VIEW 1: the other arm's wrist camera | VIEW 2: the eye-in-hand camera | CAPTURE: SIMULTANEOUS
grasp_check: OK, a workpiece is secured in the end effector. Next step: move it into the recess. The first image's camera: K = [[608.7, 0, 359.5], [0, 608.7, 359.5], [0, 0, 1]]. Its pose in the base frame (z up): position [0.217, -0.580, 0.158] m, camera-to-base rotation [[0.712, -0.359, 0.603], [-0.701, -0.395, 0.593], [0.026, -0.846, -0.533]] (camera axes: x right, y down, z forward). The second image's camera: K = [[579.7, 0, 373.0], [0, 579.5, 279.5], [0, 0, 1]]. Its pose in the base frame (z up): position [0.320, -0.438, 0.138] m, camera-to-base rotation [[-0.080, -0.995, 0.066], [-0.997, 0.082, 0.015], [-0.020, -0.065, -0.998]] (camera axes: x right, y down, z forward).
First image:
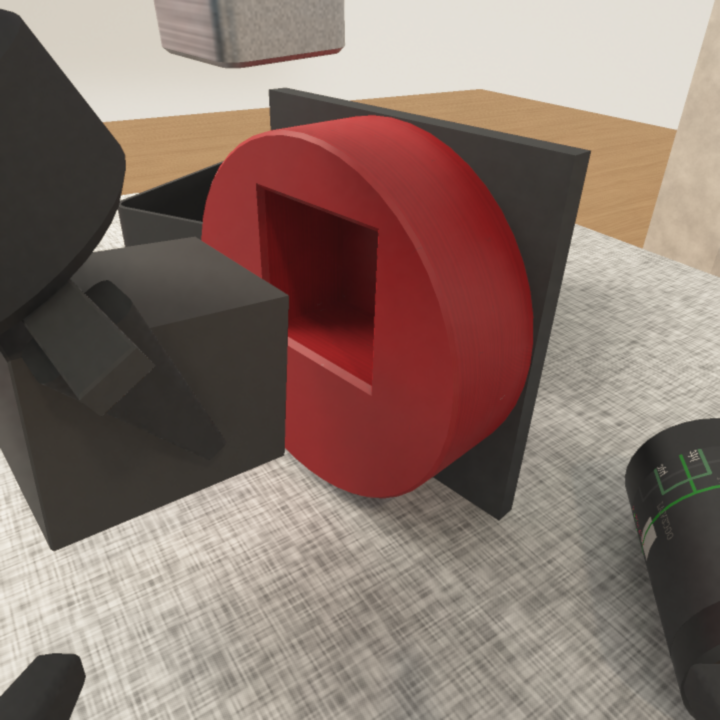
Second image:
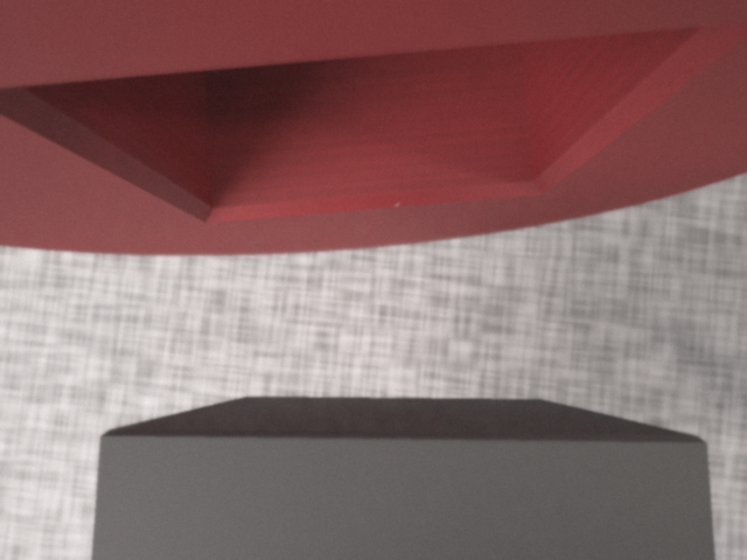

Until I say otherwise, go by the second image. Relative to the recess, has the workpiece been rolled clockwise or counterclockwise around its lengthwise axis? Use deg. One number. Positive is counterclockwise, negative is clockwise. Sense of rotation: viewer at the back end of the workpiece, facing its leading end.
0.0
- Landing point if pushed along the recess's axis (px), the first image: [315, 312]
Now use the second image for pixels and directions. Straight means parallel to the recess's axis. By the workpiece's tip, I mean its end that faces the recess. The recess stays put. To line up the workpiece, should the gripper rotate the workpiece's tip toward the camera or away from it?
Rotate the tip 4.4° toward the camera.
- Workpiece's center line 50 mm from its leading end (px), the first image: [74, 388]
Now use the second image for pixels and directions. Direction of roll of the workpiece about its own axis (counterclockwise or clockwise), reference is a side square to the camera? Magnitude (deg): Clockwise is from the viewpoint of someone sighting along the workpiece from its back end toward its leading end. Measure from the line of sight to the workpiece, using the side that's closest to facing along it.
Clockwise, 0.8°
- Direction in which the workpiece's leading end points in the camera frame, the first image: [0.77, -0.26, 0.59]
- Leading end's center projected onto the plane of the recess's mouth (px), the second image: [376, 180]
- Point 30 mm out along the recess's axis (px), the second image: [389, 412]
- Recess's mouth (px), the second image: [369, 164]
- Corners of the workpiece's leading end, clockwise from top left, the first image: [197, 238], [289, 296], [284, 452], [204, 377]
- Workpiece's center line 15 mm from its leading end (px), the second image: [395, 526]
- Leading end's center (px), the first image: [240, 343]
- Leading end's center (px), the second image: [395, 408]
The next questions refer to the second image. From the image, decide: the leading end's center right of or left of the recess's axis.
Right
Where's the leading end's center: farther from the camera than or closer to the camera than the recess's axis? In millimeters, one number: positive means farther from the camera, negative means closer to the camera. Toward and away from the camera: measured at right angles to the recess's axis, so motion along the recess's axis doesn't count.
9
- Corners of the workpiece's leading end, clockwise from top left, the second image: [109, 429], [247, 395], [540, 398], [697, 435]
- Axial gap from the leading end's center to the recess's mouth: 31 mm
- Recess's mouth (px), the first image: [313, 288]
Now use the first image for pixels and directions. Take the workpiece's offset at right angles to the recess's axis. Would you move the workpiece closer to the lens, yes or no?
Yes
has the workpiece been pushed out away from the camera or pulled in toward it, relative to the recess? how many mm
pushed out away from the camera, 4 mm
